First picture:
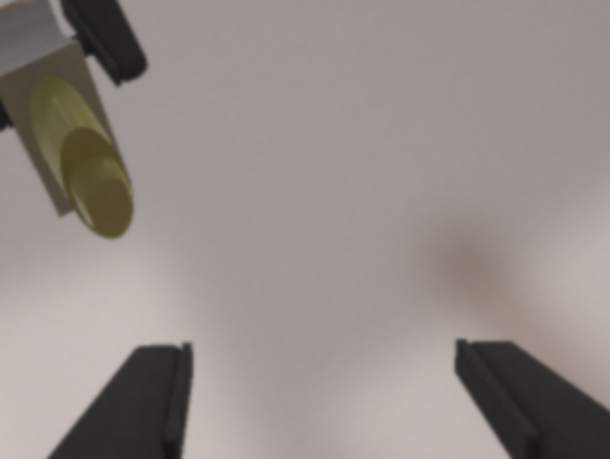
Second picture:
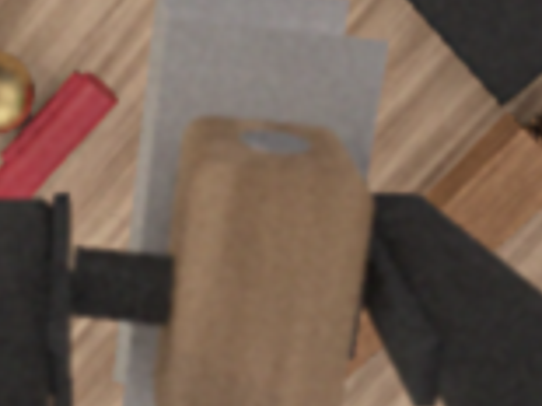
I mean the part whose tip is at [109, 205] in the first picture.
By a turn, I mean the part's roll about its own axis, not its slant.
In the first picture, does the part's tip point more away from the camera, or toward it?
Toward

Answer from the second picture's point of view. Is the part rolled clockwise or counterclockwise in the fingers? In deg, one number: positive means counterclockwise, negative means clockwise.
-6.2

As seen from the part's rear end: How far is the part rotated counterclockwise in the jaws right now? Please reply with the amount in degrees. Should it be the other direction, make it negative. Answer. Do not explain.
-6.2

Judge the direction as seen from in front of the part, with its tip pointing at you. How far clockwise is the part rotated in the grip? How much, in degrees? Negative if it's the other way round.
-6.2

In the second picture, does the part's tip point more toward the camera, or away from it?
Away

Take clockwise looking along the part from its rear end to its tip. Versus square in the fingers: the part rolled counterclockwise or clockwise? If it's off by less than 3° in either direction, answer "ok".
Clockwise
